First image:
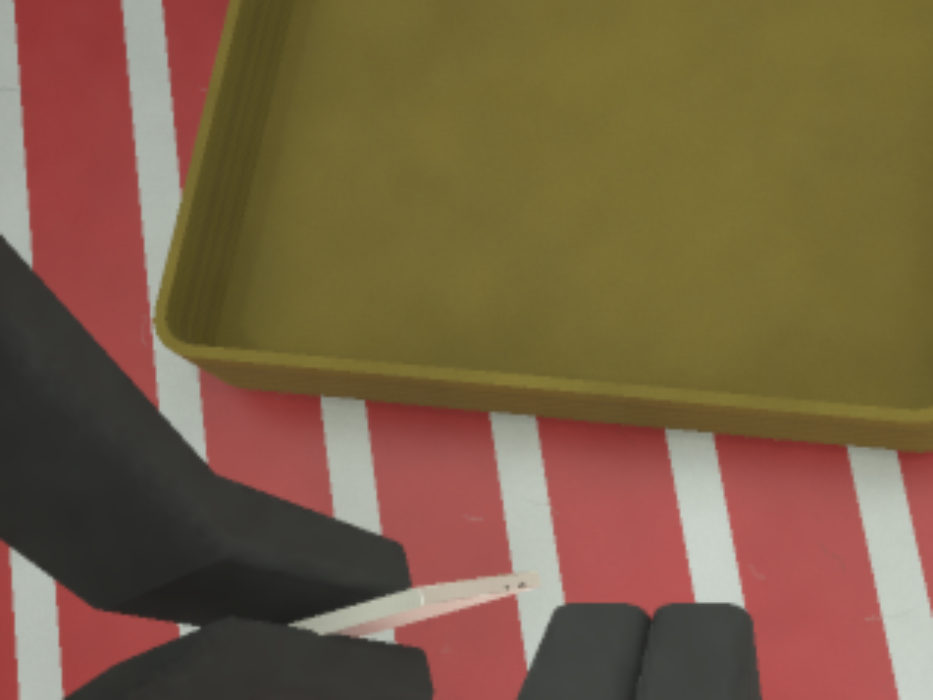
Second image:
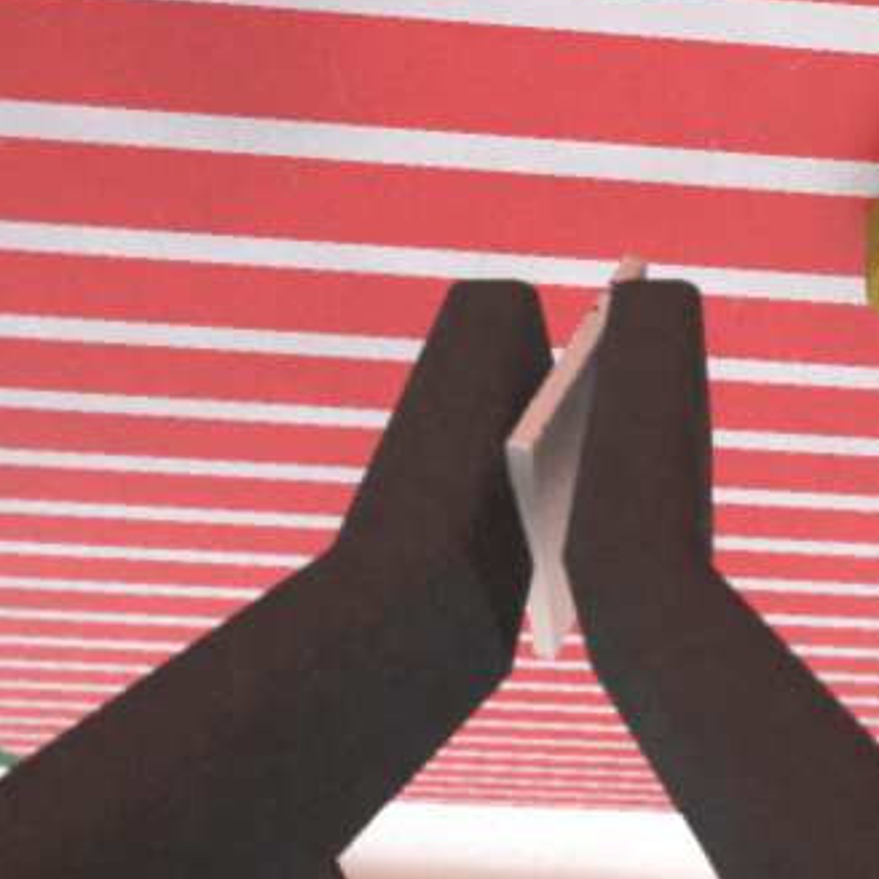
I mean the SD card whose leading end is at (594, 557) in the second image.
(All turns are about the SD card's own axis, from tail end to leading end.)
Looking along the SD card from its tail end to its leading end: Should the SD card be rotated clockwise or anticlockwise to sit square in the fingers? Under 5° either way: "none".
Anticlockwise

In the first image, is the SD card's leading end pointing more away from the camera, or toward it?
Toward

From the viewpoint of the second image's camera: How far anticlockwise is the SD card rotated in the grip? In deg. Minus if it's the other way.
-15
